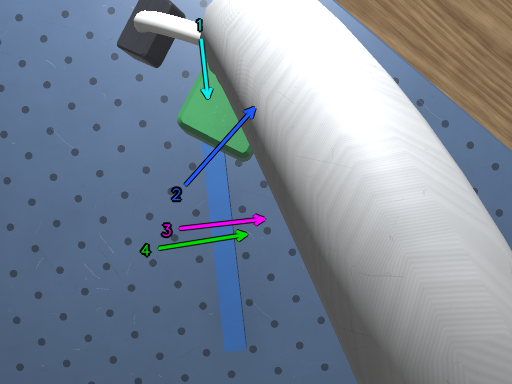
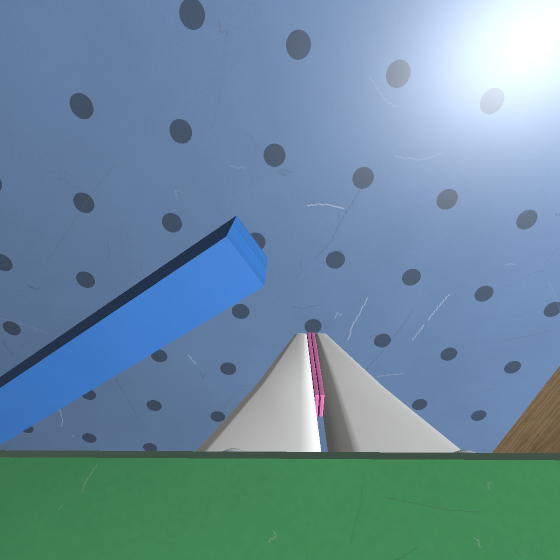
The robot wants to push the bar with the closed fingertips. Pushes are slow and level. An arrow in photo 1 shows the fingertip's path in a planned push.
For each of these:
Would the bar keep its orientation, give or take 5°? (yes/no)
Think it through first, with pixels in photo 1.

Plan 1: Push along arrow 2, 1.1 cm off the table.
Center of mass: [221, 220]
Path: [186, 184] to [253, 108]
Looking along the push, its line passes 4.3 cm left of the center of mass.
Pushing on the left turns it clockwise.
Answer: no
